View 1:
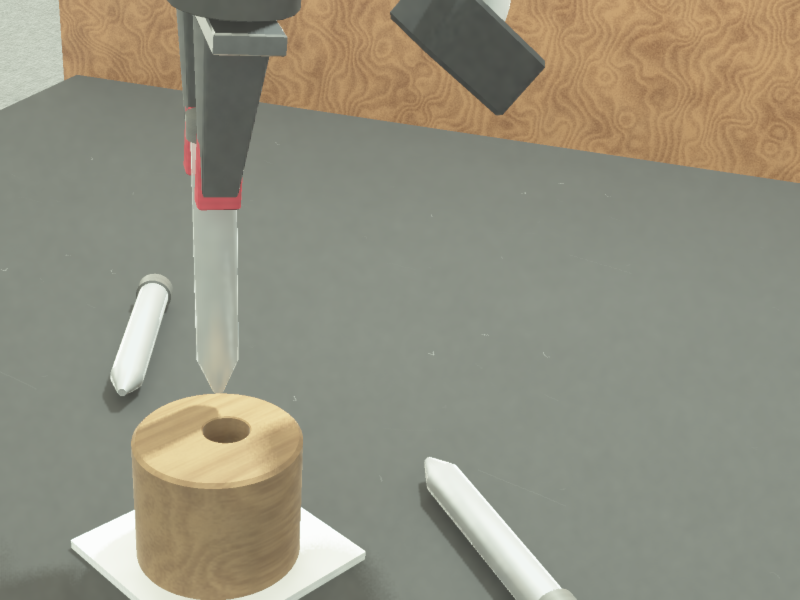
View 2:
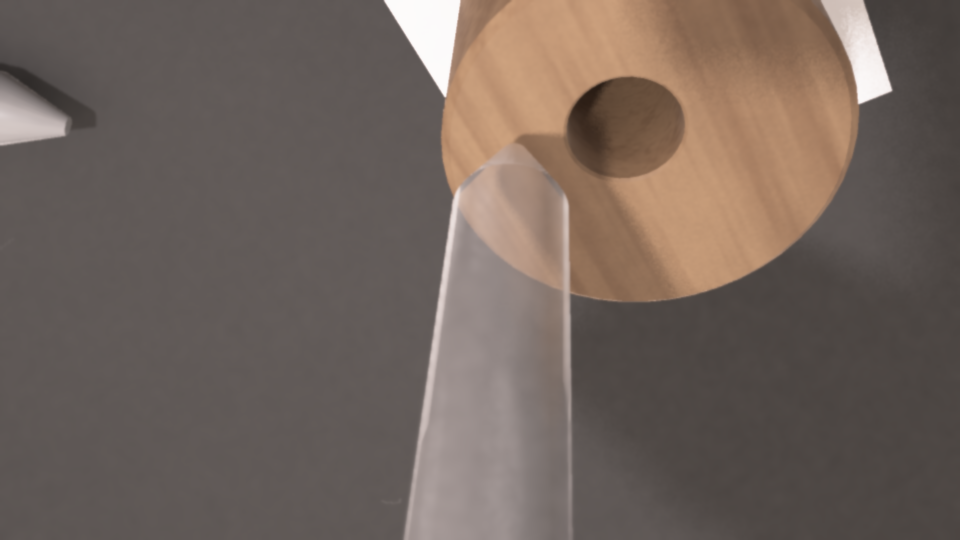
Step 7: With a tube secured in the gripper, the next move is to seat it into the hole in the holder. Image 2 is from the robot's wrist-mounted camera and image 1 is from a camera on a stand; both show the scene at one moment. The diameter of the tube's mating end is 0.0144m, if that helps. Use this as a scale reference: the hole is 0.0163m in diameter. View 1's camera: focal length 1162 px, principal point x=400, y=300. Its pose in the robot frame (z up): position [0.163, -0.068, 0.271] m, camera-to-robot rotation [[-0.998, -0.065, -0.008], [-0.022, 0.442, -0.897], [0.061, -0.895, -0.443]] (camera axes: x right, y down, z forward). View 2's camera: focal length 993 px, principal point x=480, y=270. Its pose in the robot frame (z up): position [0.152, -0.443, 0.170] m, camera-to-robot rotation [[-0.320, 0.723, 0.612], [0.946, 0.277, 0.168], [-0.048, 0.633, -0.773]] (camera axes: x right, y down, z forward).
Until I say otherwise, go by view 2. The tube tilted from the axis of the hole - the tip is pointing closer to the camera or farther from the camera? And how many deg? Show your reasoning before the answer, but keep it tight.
If it were straight, the tube would be seen about 33° from end-on
It's seen about 33° from end-on
Its rear end leans 33 - 33 = 0°
Answer: 0 degrees

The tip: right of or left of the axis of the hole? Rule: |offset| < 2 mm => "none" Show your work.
Tip at x=514, y=154, hole at x=625, y=131
Gap along the axis ≈ 6.5 mm
Pushed straight in, it lands at x=515, y=129
Its miss has a component of 110.2 px left
Scale that way ≈ 7.25 px/mm
Offset = 110.2 / 7.25 = 15.2 mm
Answer: Left

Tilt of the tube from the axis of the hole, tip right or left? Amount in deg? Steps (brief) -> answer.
Tip at x=514, y=154
50 mm back along its center line: x=495, y=442
If it were straight, that would be at x=502, y=440
The difference has a component of 8.1 px left
At about 10.48 px/mm, that's 8.1 / 10.48 = 0.8 mm
Its rear end leans asin(0.8 / 50) = 1° that way, so its tip points right
Answer: Right, 1 degree
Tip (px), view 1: x=218, y=390
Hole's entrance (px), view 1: x=226, y=429
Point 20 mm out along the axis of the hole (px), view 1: x=226, y=379
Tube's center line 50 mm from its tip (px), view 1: x=215, y=261
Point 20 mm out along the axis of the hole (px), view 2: x=636, y=216
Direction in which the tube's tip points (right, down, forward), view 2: [0.06, -0.64, 0.77]
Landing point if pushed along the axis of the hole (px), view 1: x=218, y=406

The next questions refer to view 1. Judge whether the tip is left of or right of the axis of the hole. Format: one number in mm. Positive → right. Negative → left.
-2.7

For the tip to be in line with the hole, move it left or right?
Right
